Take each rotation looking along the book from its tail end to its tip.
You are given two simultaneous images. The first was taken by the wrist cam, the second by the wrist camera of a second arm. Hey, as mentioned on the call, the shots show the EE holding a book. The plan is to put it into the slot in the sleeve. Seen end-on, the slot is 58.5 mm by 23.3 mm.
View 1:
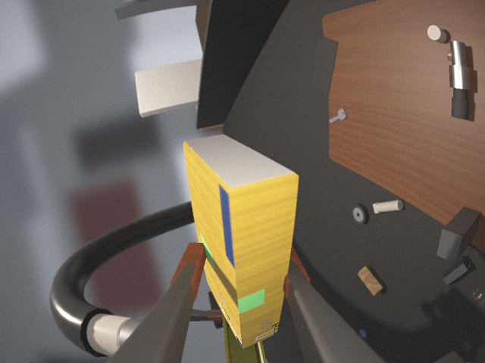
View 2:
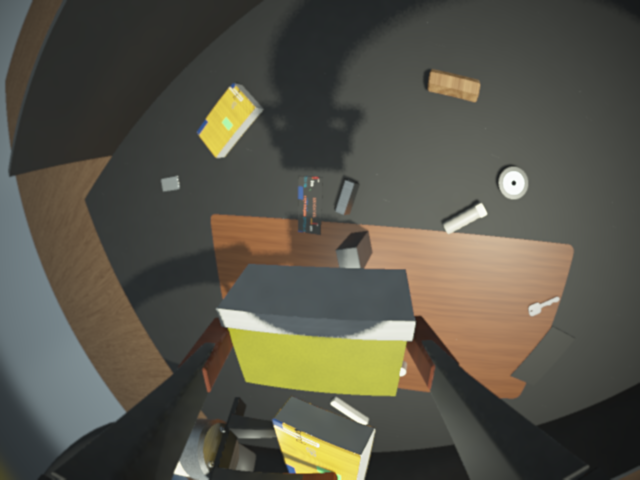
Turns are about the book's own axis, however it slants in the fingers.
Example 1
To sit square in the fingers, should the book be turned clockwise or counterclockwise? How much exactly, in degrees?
Clockwise, 24 deg
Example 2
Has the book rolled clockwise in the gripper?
No
